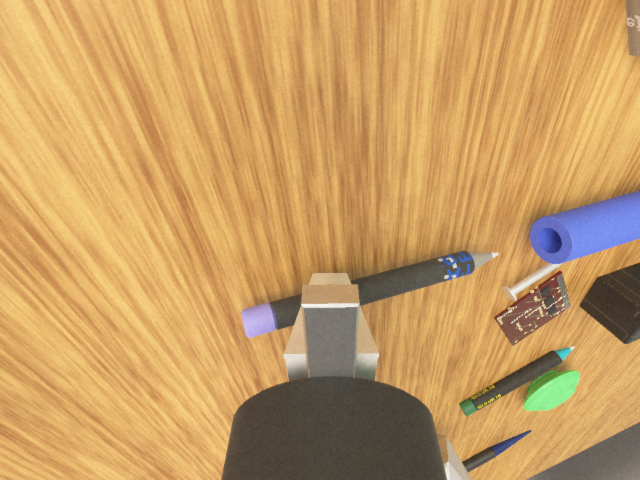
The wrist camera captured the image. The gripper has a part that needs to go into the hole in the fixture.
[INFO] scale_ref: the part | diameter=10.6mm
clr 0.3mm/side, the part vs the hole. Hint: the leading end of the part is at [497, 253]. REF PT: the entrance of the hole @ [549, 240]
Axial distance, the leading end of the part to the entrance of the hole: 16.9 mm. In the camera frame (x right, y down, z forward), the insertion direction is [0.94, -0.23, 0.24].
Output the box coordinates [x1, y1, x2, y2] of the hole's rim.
[538, 227, 561, 253]
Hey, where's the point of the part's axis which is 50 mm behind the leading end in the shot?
[399, 280]
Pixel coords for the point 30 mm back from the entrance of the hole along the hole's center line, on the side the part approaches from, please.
[491, 257]
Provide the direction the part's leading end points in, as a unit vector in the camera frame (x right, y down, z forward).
[0.94, -0.21, 0.27]
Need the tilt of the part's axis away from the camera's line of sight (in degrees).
49°
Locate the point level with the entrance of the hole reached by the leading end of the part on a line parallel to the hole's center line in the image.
[528, 244]
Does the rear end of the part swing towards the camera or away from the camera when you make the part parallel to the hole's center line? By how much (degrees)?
Away, 2°
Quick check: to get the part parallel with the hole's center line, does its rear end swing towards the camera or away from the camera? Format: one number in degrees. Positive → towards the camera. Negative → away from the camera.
-2
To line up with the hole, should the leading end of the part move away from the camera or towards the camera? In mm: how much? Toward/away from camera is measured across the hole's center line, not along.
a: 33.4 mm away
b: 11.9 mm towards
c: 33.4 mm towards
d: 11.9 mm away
b
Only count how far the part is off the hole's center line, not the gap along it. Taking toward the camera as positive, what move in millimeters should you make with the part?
11.9 mm
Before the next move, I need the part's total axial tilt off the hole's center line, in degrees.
2°
